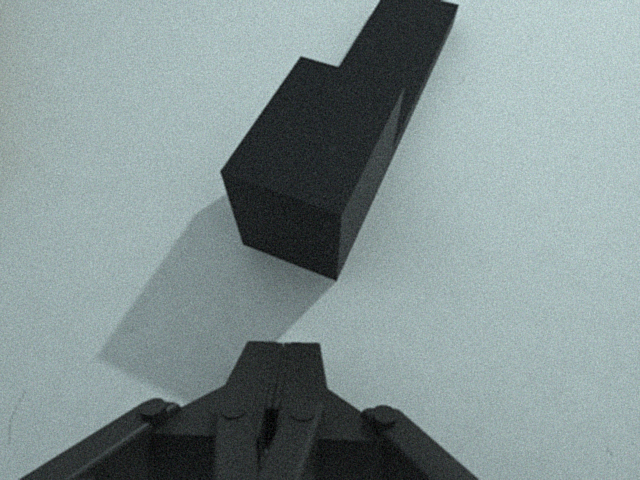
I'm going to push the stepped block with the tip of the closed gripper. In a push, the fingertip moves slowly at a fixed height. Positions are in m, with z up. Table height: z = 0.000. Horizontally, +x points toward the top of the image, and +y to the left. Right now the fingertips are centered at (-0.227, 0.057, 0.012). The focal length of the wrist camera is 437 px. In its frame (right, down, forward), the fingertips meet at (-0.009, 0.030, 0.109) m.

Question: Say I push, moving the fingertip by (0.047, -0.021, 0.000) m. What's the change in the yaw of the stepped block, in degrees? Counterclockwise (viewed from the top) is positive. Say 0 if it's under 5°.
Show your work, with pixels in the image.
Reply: The push goes from (283, 361) to (360, 205).
In the image, it goes mostly up.
The center of mass is at (345, 129). Projected to the push's height, it's at (345, 134).
The push's line passes right of the center of mass.
Pushing up, right of the center of mass, turns it counterclockwise.
Answer: 8

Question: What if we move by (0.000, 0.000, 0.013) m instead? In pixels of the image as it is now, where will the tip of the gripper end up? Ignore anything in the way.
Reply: (279, 345)

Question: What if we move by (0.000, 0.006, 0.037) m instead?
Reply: (237, 306)

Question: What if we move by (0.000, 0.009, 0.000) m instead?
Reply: (246, 361)
